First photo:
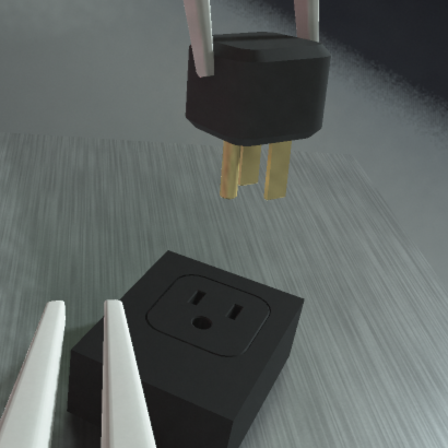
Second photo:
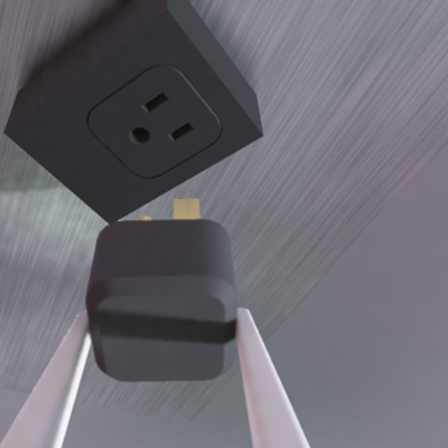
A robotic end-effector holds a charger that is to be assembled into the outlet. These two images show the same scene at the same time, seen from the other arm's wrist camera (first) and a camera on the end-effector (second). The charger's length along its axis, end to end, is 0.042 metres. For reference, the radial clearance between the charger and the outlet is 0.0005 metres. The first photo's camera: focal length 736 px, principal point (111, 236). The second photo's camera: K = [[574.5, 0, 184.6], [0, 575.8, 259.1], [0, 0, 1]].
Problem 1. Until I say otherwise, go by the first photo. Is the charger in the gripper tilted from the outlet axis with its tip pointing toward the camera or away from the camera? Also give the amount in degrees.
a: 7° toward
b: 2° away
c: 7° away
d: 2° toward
a
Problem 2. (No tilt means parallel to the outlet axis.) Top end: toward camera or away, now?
away
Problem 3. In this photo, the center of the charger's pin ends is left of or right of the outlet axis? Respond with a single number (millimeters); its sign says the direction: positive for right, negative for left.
4
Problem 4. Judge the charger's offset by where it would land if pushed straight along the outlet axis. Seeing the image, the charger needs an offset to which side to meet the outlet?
The left
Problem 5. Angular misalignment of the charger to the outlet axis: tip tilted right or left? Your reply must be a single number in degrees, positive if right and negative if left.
6
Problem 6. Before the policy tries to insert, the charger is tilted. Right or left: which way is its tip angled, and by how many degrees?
Right, 6 degrees
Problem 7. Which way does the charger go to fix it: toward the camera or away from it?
Toward the camera, 2 mm.
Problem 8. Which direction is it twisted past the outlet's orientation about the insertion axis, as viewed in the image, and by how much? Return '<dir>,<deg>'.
clockwise,35
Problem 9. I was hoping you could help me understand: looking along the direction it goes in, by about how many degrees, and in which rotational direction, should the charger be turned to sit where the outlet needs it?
35° counterclockwise
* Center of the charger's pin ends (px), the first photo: (245, 193)
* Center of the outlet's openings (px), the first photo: (209, 312)
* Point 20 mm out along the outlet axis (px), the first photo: (219, 258)
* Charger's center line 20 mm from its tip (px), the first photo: (251, 123)
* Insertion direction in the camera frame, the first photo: [-0.08, 0.85, 0.52]
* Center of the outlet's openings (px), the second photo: (154, 126)
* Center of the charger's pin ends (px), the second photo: (167, 221)
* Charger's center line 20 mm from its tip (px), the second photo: (165, 271)
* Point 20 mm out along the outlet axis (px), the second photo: (152, 167)
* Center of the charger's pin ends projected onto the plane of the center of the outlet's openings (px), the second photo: (168, 128)
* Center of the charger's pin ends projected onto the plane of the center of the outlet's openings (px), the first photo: (222, 311)
